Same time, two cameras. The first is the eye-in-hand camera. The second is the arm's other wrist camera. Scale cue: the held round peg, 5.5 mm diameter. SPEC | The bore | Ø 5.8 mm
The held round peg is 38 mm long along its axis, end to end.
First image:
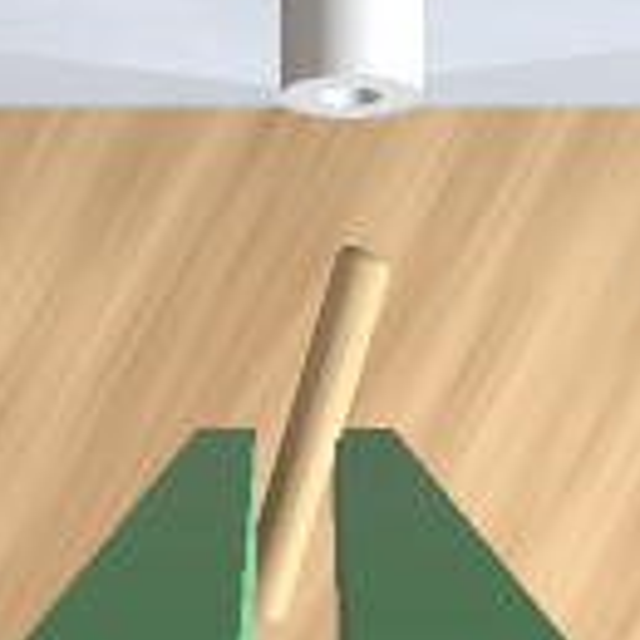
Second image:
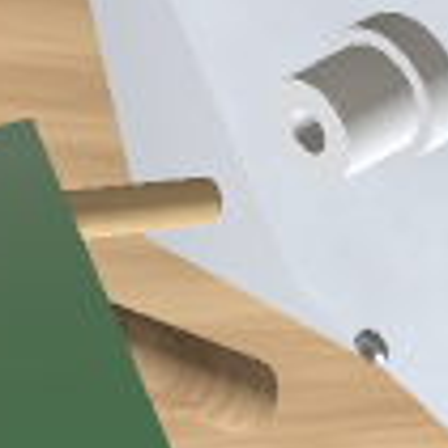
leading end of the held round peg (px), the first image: (367, 250)
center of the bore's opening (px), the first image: (351, 97)
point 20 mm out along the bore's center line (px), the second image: (172, 204)
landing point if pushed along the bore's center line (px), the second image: (314, 145)
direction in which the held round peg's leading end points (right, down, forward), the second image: [0.95, -0.10, 0.29]
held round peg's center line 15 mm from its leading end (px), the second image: (90, 213)
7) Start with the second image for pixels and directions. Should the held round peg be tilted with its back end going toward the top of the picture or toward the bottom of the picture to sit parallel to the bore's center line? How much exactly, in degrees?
down, 20°
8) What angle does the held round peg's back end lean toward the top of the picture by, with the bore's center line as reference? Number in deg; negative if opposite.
20
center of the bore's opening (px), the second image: (308, 132)
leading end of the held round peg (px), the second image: (213, 199)
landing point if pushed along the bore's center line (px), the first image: (367, 94)
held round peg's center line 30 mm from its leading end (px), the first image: (279, 542)
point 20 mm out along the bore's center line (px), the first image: (351, 302)
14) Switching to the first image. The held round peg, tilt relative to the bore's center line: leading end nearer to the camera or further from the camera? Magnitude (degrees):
nearer, 11°
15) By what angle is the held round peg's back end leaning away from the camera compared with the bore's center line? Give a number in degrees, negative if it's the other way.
11
